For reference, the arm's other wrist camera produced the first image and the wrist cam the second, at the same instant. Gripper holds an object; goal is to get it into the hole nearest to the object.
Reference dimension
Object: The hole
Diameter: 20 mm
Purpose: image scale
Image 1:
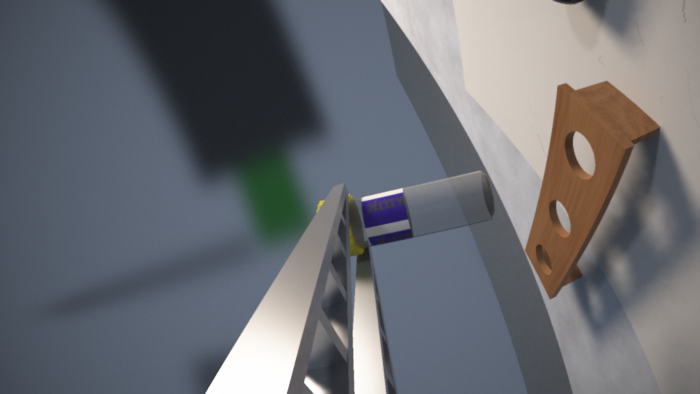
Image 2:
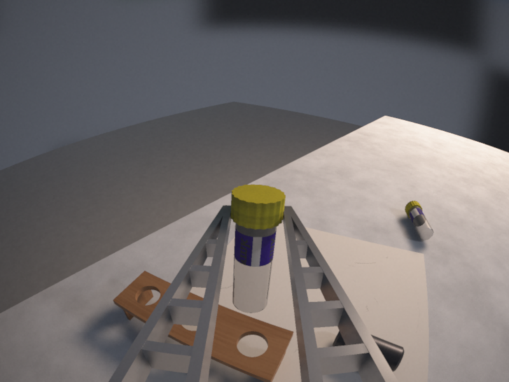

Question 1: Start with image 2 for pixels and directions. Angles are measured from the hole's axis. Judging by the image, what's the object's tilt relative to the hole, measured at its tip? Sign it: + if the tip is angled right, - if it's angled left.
-4°
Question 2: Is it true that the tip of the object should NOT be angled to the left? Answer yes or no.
yes
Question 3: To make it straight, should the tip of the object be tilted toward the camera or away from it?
The tip should be tilted 8° away from the camera.
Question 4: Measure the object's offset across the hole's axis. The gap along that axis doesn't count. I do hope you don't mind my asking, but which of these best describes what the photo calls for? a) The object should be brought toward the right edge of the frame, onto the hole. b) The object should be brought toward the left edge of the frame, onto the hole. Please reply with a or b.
a
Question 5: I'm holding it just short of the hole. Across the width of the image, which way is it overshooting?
To the left.
